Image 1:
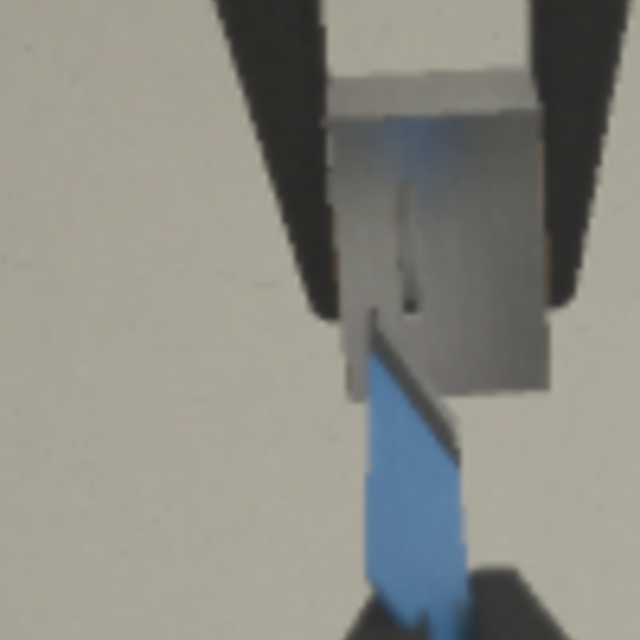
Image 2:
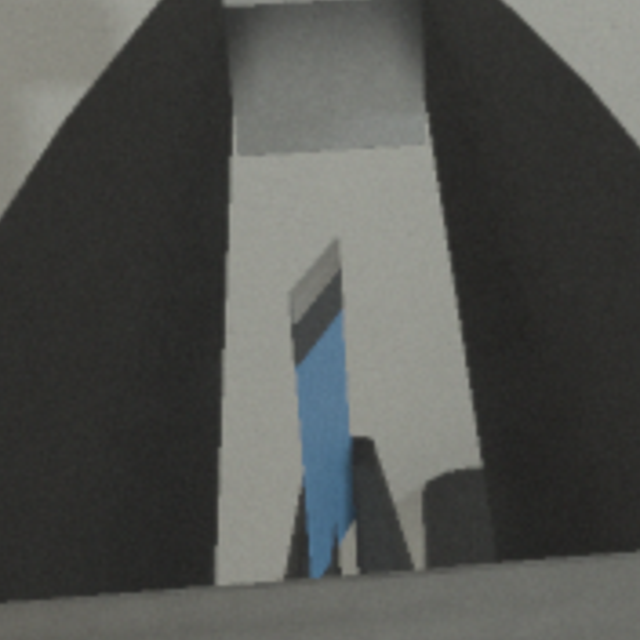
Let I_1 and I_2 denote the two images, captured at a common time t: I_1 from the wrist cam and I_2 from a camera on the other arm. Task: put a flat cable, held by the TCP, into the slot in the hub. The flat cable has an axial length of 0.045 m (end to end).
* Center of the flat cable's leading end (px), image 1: x=413, y=365
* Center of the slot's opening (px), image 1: x=407, y=251
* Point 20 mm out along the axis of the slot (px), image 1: x=410, y=330
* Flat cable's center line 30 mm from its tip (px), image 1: x=419, y=535
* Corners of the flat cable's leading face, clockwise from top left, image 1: x=369, y=311, x=376, y=306, x=456, y=418, x=449, y=423
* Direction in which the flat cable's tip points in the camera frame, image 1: [-0.05, -0.44, 0.90]
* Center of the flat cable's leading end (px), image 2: x=314, y=265
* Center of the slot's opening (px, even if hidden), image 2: x=301, y=93
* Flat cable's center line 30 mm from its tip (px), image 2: x=328, y=465
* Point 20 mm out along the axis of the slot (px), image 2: x=312, y=250
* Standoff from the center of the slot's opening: 23.3 mm
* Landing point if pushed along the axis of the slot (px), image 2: x=302, y=85
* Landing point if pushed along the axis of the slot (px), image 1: x=410, y=269

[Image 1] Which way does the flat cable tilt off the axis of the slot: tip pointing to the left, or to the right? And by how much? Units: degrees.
0°

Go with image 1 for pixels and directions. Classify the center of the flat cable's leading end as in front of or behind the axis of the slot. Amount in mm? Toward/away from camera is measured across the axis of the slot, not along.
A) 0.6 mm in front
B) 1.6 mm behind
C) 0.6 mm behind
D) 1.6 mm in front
B

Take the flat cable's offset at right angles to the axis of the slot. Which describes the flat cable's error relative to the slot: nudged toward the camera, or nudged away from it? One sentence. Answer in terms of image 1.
It's nudged away from the camera.

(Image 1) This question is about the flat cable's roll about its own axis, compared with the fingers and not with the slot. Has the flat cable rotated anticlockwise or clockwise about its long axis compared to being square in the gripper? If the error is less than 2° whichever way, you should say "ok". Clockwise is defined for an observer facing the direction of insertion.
Anticlockwise

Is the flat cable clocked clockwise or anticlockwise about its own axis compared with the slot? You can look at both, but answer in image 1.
Anticlockwise

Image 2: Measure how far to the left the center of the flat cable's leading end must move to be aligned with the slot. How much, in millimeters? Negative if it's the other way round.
0.1
